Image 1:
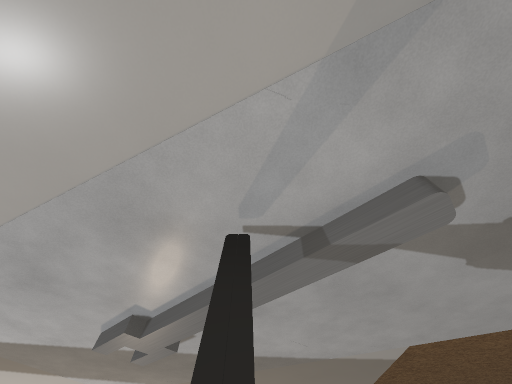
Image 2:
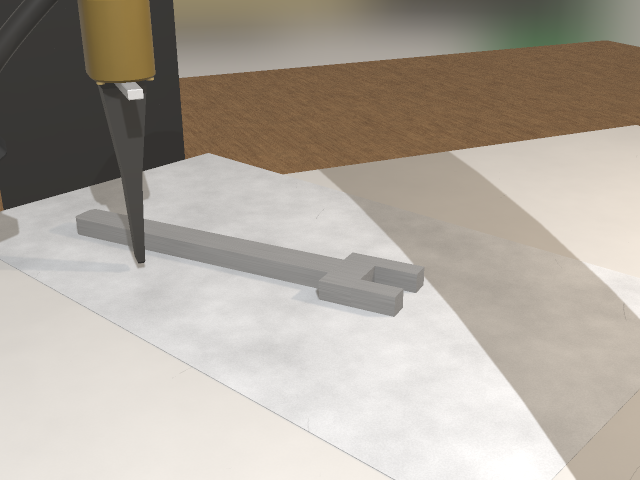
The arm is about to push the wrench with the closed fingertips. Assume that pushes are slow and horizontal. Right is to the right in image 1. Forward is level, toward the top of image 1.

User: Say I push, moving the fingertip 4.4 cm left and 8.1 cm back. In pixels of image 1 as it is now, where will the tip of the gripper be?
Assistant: [184, 313]

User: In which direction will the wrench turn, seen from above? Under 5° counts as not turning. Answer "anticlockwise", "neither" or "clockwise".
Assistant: neither
